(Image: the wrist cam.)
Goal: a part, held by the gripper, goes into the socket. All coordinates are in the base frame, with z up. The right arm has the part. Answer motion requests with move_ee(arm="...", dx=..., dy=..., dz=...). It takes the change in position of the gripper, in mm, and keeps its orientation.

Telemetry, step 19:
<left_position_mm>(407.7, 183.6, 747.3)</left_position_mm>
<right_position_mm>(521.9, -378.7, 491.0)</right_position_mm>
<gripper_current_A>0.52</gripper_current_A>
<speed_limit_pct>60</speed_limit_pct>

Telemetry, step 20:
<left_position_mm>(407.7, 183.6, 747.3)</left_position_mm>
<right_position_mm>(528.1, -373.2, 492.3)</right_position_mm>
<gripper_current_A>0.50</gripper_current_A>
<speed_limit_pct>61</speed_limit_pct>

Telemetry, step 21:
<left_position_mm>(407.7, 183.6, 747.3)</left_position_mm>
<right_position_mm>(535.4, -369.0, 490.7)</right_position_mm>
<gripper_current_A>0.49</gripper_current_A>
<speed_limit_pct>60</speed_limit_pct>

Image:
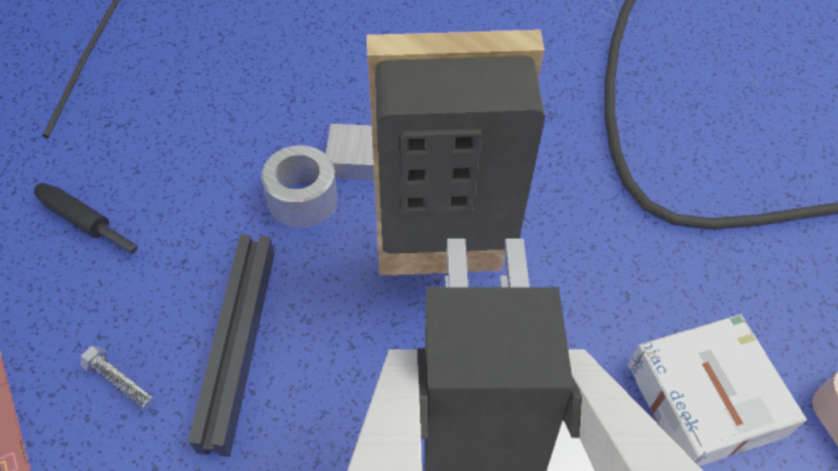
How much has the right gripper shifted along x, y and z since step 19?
(13.5, 9.7, -0.3)

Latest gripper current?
0.49 A
